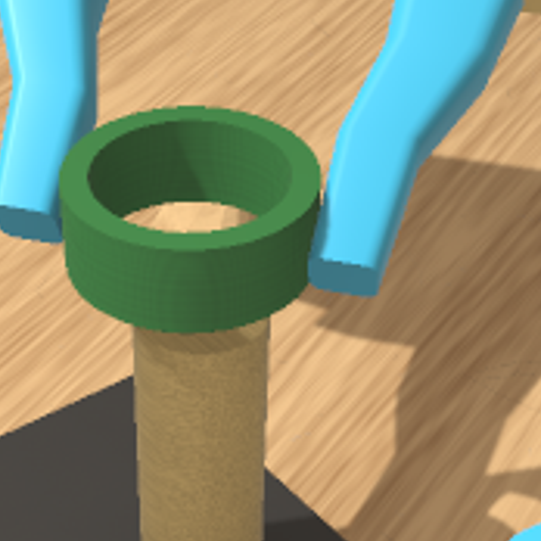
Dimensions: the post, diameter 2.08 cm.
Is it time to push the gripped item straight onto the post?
Yes. It's lined up and straight, so guide it straight on.
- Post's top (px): [201, 309]
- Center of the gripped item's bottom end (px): [190, 256]
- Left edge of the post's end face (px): [131, 310]
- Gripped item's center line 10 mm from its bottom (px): [190, 197]
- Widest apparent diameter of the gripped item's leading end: 250 px
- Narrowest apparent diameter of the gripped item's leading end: 147 px
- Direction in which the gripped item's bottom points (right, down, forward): [0.01, 0.73, 0.68]
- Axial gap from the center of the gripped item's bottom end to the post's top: 10.5 mm
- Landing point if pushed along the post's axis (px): [191, 314]
